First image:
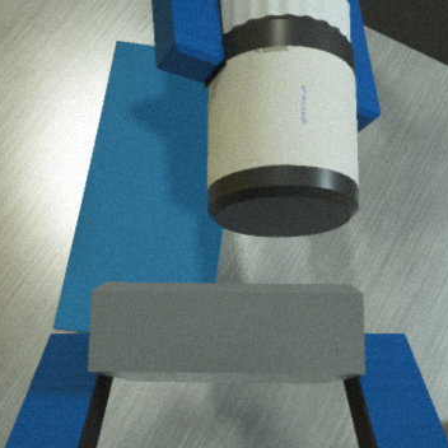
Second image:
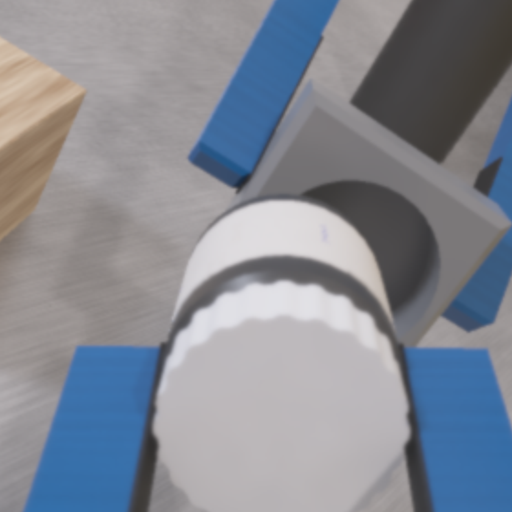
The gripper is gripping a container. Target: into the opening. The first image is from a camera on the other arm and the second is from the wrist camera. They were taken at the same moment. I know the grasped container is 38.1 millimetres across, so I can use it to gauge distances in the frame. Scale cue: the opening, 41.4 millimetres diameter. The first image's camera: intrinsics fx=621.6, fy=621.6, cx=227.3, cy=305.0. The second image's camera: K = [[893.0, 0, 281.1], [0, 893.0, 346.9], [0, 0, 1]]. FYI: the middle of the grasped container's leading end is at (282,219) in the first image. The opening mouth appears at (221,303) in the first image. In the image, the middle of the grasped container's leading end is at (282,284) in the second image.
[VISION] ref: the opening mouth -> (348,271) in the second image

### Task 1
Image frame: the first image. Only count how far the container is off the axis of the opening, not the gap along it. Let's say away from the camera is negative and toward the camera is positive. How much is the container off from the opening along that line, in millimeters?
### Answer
-3.9 mm
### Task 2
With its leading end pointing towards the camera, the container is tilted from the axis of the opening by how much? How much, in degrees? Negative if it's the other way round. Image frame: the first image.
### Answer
0
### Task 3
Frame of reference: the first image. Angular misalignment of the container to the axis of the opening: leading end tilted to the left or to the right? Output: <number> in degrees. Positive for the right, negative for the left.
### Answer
0
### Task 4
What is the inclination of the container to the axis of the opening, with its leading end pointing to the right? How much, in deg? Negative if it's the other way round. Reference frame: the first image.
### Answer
0
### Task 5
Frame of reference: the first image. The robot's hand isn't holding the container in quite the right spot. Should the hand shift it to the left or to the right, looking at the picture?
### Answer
It should shift it to the left.
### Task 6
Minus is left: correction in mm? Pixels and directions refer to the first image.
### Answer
-15.1 mm
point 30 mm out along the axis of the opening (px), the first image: (222,185)
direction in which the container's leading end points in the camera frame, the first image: [-0.01, 0.99, -0.16]
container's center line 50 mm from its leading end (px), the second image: (281,408)
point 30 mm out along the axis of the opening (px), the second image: (357,324)
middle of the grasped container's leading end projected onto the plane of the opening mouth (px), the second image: (282,248)
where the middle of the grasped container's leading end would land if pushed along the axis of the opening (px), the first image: (282,306)
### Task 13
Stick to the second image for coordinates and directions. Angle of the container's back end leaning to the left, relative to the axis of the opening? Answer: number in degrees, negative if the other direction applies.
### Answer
0
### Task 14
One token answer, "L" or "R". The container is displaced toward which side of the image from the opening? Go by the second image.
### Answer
L
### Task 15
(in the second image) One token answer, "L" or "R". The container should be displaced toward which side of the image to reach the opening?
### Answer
R
